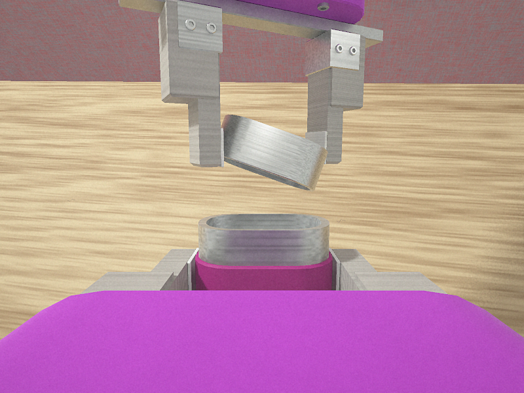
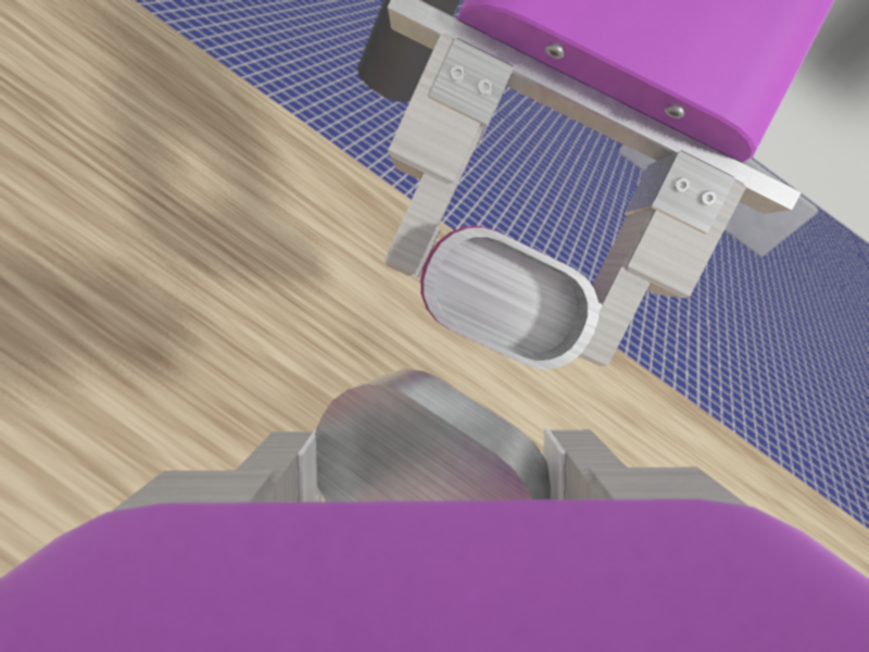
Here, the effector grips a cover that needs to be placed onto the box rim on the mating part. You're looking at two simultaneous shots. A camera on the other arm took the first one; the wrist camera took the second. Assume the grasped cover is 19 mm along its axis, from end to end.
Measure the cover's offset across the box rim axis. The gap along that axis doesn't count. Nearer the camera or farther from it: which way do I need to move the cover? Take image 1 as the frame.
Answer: Nearer the camera.
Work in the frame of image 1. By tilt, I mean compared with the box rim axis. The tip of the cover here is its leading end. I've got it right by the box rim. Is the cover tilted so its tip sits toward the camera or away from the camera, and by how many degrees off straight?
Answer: Tip toward the camera, 9°
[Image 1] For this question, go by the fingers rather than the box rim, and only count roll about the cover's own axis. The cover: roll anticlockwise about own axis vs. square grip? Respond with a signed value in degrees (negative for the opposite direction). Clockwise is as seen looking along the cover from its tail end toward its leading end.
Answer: -28
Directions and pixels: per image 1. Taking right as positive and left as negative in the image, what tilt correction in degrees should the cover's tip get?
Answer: 20°
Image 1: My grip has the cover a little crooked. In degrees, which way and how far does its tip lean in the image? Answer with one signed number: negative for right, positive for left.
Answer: 20°
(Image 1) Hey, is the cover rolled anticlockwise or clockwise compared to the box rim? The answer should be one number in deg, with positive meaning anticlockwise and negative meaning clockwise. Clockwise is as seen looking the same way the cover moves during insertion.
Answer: -2
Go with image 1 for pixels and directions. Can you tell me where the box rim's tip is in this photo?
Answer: (263, 220)
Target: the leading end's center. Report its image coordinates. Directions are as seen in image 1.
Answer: (262, 173)
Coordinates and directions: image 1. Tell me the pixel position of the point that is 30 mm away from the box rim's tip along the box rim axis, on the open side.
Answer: (263, 135)
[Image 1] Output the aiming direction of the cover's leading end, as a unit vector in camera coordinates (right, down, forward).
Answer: [-0.34, 0.94, -0.03]
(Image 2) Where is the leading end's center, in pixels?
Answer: (446, 459)
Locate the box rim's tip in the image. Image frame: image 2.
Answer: (511, 299)
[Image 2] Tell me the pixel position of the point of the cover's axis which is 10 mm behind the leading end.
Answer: (431, 474)
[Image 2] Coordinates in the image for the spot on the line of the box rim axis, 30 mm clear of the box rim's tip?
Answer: (533, 309)
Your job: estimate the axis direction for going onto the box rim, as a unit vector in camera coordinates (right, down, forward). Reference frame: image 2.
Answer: [-0.01, -0.11, 0.99]
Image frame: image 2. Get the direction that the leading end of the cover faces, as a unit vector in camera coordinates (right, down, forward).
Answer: [0.36, -0.09, 0.93]
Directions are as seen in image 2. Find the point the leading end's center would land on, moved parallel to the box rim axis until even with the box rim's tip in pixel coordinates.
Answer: (445, 440)
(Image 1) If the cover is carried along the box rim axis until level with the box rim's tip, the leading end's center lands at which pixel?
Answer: (262, 202)
